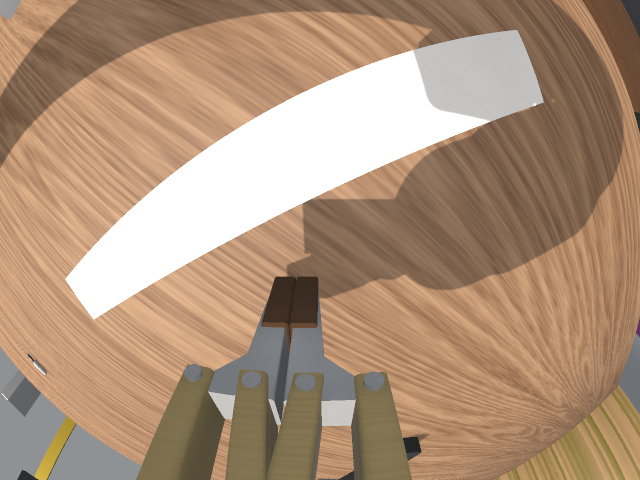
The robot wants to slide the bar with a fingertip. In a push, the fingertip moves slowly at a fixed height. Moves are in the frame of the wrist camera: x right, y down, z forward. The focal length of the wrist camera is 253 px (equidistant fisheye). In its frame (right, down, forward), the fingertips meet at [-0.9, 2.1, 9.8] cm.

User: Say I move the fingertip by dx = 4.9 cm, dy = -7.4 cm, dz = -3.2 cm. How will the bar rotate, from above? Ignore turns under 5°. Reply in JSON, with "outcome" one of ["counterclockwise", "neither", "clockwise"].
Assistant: {"outcome": "counterclockwise"}

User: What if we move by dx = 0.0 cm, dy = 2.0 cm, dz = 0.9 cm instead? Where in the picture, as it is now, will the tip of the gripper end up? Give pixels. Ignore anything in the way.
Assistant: [299, 332]

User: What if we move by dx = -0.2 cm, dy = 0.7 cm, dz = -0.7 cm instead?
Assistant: [290, 315]

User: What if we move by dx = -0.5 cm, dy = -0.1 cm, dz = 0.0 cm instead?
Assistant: [285, 292]

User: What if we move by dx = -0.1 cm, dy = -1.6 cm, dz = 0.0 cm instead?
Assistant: [293, 253]

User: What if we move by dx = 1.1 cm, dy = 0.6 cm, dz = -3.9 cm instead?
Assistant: [327, 351]
